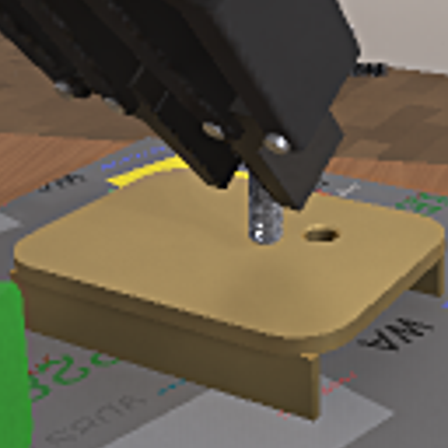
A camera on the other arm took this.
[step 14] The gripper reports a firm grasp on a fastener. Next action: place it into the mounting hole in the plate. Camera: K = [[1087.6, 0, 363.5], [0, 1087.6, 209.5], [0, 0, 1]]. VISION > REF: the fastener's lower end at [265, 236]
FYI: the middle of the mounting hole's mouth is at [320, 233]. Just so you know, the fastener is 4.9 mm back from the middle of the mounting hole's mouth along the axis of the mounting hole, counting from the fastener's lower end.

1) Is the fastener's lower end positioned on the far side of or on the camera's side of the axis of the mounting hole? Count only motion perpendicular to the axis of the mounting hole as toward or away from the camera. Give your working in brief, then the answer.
Lower end at [265, 236], mounting hole at [320, 233]
Gap along the axis ≈ 4.9 mm
Pushed straight in, it lands at [266, 255]
Its miss has a component of 20.2 px towards the camera
Scale that way ≈ 1.79 px/mm
Offset = 20.2 / 1.79 = 11.3 mm
Answer: Camera's side
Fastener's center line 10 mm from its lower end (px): [265, 199]
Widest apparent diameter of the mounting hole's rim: 35 px
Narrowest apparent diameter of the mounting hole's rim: 15 px
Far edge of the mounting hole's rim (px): [320, 225]
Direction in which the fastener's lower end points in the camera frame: [-0.05, 0.85, 0.52]
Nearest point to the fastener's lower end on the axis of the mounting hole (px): [320, 214]
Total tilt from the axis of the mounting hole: 8°
